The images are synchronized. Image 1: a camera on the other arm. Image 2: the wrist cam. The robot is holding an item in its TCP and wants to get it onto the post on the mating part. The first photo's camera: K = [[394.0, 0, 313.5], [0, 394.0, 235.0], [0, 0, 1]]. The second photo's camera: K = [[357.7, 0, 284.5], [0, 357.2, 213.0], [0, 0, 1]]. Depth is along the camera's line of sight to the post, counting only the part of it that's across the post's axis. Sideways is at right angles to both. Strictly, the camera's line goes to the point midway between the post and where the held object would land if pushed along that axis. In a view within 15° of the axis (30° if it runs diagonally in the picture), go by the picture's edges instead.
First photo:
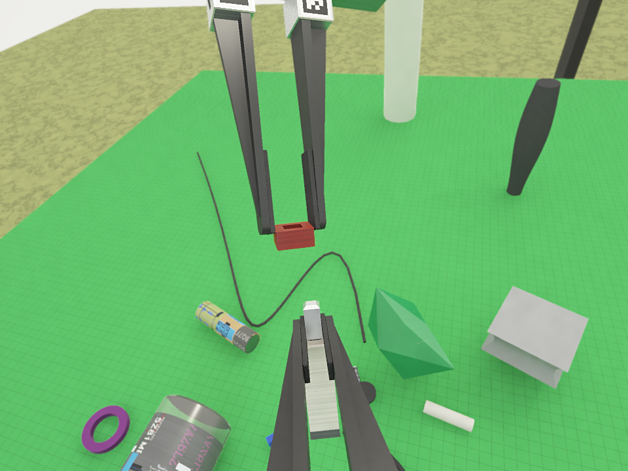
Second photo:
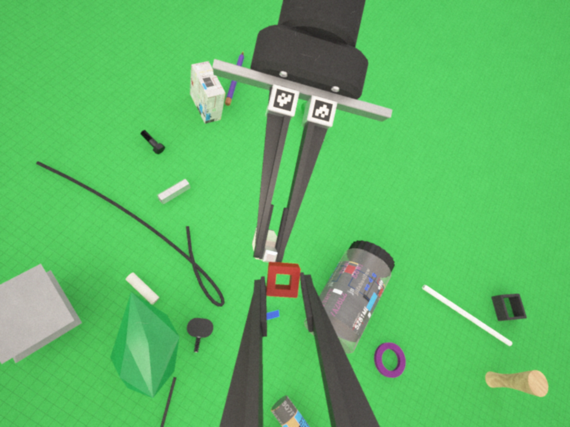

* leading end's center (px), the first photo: (294, 244)
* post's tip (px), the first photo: (310, 303)
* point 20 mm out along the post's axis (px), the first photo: (306, 262)
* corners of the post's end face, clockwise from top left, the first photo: (305, 301), (315, 300), (316, 304), (305, 305)
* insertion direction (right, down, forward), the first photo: [0.10, 0.96, 0.25]
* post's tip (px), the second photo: (270, 257)
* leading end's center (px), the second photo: (282, 277)
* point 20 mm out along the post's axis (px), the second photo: (273, 266)
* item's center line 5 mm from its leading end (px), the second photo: (283, 280)
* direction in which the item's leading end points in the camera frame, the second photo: [-0.10, -0.14, 0.99]
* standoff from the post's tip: 28 mm
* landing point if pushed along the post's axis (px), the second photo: (276, 263)
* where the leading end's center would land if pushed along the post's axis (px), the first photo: (300, 301)

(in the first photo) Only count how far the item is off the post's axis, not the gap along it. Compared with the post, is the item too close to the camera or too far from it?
Too far

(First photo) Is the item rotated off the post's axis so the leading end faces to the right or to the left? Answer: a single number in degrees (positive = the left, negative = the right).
2

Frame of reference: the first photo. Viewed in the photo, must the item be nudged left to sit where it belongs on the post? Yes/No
No

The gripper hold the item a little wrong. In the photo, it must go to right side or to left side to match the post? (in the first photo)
Right side

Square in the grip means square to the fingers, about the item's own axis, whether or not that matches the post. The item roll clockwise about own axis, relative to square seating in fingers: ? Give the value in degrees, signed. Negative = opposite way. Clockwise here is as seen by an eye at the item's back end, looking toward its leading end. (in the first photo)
11

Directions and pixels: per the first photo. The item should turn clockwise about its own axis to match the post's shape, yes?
yes

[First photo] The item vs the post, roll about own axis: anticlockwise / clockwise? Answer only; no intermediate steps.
anticlockwise

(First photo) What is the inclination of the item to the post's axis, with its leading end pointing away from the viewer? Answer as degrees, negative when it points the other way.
-1

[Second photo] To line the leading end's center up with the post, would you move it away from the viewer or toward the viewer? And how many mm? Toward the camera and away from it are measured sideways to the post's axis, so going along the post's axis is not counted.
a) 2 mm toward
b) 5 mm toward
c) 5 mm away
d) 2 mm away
b

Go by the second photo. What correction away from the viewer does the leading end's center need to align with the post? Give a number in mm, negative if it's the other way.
-5
